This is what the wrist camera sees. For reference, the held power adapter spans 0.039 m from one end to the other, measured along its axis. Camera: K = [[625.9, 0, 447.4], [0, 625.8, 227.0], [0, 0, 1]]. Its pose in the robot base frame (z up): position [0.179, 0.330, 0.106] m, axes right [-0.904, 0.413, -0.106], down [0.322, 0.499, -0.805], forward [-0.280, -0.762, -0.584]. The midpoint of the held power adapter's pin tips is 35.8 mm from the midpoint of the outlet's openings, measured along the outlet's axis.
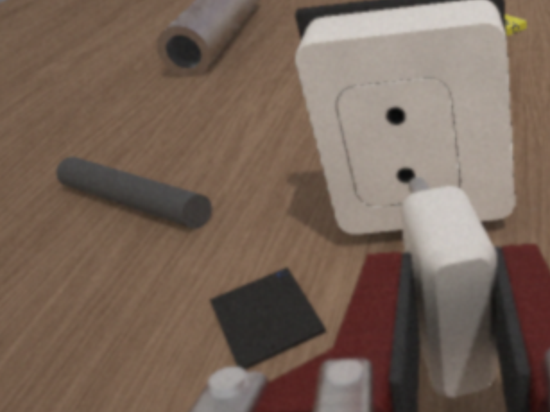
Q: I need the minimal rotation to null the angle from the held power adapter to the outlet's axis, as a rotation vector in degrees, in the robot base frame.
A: [1, 0, -13]

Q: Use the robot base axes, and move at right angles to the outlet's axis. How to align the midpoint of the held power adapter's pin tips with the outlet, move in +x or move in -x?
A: +x

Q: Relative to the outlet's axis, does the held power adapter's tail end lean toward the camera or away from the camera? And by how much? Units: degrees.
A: toward, 1°

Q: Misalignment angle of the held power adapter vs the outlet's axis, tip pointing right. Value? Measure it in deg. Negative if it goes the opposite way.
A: -13

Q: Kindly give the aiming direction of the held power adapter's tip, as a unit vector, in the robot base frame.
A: [-0.18, -0.98, 0.01]

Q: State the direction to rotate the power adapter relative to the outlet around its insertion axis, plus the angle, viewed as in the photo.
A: counterclockwise, 3°

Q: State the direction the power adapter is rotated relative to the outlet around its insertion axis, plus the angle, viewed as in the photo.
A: clockwise, 3°

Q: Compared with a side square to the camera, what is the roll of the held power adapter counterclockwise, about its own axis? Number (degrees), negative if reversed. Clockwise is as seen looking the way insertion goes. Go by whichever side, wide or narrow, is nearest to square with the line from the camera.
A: -13

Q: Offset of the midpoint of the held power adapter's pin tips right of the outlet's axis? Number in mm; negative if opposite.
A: 5.6

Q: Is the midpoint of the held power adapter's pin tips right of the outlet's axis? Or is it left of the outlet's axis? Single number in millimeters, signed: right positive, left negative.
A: 5.6

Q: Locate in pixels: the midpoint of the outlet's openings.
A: (401, 146)

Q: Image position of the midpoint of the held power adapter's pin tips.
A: (420, 218)

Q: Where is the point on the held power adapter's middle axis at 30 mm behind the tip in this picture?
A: (453, 302)

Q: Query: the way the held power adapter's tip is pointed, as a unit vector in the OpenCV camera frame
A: [-0.25, -0.56, 0.79]

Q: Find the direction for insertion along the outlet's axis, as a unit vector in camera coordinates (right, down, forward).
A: [-0.03, -0.58, 0.81]

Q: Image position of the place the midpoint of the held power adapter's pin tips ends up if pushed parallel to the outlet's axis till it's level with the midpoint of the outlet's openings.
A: (420, 145)

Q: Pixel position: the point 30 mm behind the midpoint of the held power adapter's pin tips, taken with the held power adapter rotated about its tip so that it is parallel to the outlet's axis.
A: (420, 306)

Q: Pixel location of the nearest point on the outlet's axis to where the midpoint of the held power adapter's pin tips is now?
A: (396, 219)

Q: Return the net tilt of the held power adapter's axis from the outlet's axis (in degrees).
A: 13°
